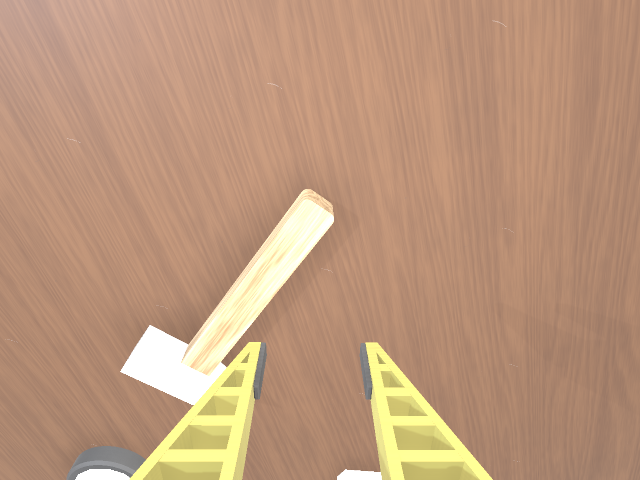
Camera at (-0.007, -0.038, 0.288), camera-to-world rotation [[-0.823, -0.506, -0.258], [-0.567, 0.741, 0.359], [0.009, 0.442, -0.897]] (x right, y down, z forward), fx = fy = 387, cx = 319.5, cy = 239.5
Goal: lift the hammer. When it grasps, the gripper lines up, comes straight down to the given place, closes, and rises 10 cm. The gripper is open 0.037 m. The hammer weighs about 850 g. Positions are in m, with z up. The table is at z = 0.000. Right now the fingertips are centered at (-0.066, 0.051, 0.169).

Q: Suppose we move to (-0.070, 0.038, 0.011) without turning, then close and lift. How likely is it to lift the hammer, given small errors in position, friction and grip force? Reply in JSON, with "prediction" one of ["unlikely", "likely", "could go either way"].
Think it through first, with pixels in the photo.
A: Open fingertips: (303, 194) and (352, 195)
Their height above the table: 0.011 m
Way in: a finger hits the hammer at (300, 202).
Answer: {"prediction": "unlikely"}

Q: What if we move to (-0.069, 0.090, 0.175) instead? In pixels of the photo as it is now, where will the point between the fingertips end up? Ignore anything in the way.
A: (265, 420)

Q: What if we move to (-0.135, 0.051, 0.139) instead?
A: (425, 367)
